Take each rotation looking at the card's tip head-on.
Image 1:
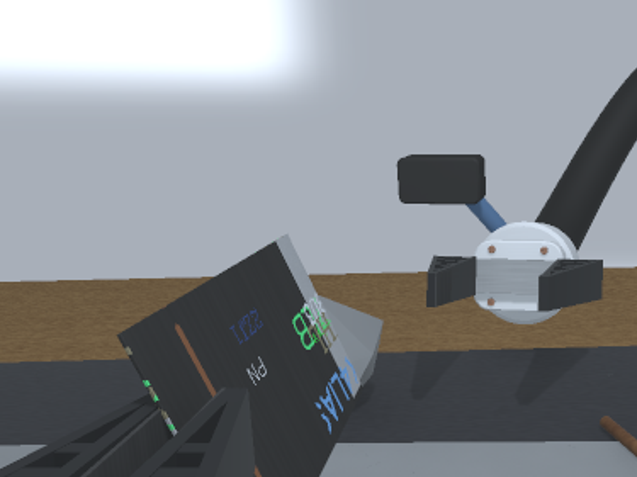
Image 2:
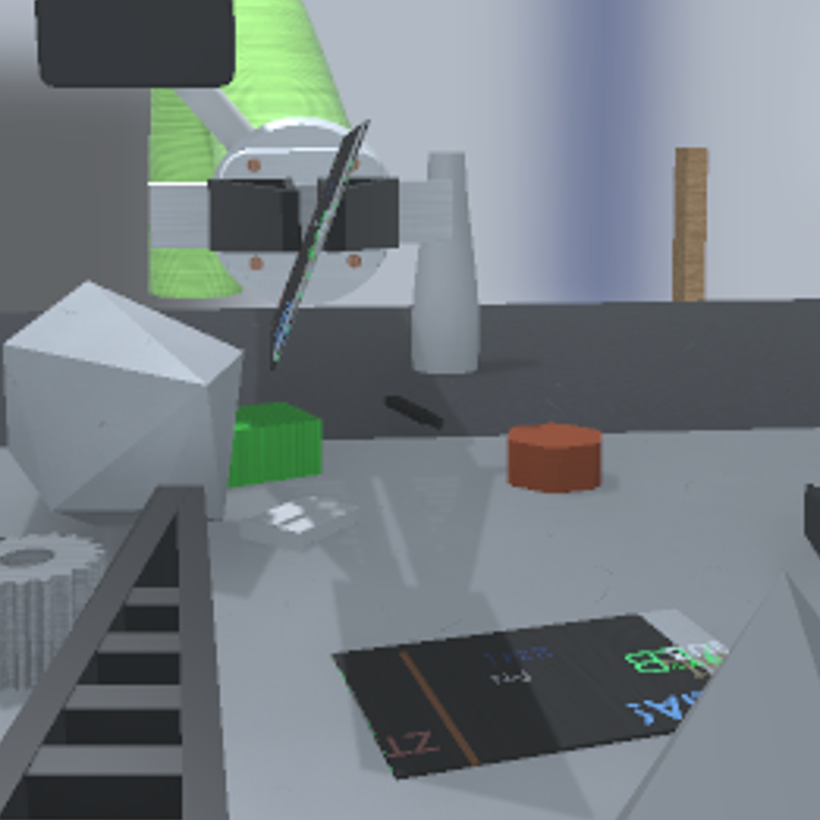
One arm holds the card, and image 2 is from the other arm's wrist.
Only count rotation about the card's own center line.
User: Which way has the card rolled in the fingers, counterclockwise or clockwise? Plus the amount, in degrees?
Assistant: Clockwise, 22°
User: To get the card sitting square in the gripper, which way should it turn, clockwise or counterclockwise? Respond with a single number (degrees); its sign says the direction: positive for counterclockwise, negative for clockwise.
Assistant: +22
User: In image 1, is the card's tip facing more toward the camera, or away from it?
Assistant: Away
